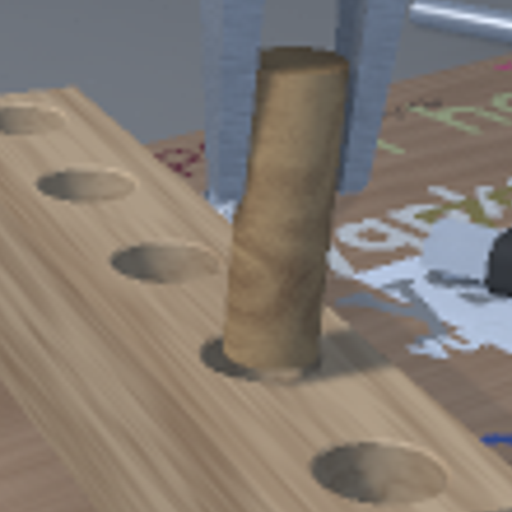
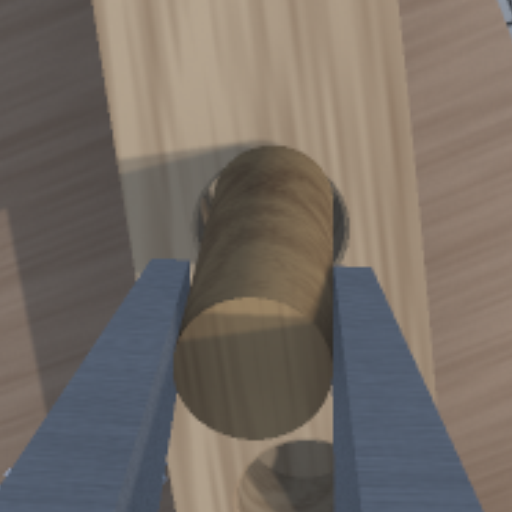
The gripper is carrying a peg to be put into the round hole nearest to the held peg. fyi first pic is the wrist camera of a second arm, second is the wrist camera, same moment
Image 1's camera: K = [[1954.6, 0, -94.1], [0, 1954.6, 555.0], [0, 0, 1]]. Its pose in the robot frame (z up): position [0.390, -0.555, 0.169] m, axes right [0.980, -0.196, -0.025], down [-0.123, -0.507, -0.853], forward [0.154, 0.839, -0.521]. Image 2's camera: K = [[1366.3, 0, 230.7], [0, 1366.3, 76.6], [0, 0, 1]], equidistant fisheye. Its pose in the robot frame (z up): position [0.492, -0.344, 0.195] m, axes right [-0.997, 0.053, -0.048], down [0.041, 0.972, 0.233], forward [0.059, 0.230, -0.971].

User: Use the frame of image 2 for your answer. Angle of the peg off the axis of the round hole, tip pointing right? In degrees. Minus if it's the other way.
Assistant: 1
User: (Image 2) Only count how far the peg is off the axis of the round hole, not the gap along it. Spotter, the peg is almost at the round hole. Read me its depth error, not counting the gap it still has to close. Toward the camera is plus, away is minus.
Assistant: +4.7 mm
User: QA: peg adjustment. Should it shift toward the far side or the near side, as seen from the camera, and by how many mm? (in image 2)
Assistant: Far side, 4.7 mm
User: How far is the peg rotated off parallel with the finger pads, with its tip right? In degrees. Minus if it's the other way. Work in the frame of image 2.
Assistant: 1
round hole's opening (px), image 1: [261, 354]
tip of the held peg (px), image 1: [270, 350]
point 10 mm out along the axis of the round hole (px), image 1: [266, 297]
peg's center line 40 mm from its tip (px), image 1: [293, 102]
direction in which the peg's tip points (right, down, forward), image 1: [0.01, 0.86, 0.50]
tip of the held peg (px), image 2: [273, 202]
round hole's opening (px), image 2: [270, 229]
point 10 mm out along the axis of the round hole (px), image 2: [269, 257]
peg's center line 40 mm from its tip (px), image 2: [255, 341]
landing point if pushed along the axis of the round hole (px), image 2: [273, 195]
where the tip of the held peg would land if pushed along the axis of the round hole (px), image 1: [268, 366]
